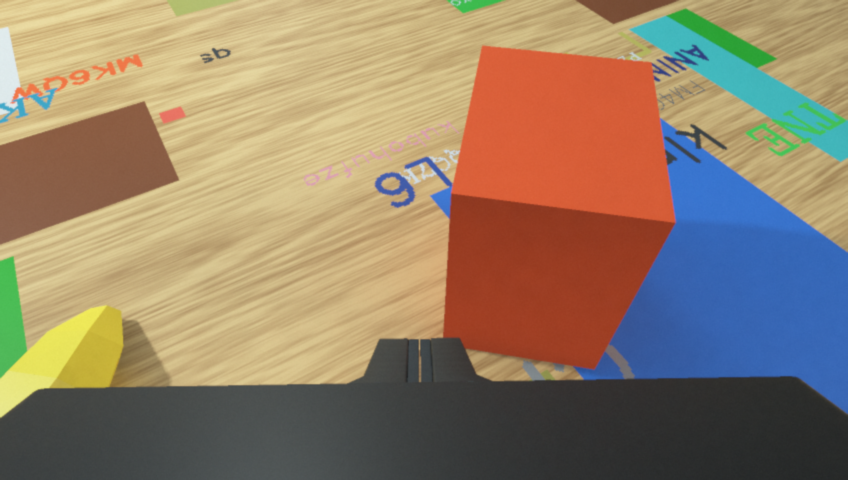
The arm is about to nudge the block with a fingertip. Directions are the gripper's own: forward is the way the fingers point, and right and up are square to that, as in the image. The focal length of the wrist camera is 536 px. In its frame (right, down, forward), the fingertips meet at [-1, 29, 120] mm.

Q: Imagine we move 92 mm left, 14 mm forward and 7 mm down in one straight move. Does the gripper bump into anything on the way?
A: No

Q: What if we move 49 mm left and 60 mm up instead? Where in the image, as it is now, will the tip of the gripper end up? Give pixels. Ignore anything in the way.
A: [160, 91]

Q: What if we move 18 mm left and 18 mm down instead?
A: [344, 439]

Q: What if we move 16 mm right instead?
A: [491, 367]

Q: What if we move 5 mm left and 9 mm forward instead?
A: [397, 351]

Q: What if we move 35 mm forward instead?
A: [419, 308]
